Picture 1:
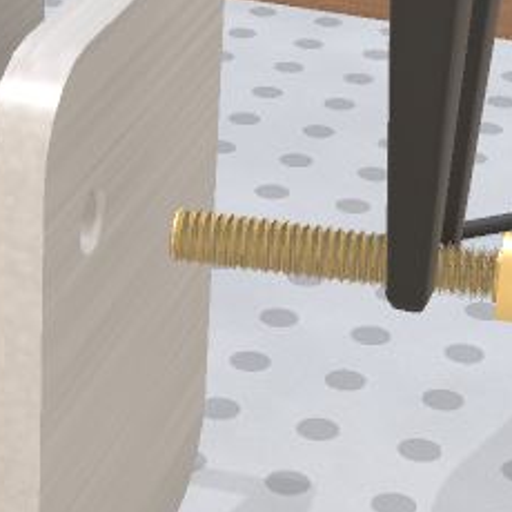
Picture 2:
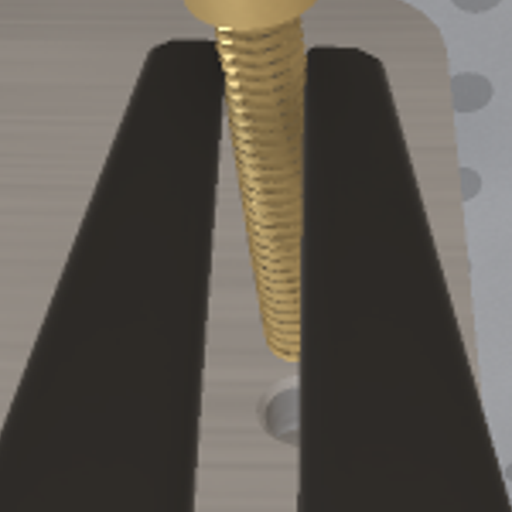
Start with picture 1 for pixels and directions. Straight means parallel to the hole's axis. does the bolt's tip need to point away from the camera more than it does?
yes
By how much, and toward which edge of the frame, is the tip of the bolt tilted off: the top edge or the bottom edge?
2° toward the bottom edge
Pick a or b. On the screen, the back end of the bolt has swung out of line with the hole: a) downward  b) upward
b
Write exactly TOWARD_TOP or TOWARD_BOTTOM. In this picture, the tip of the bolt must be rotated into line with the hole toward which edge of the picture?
TOWARD_TOP
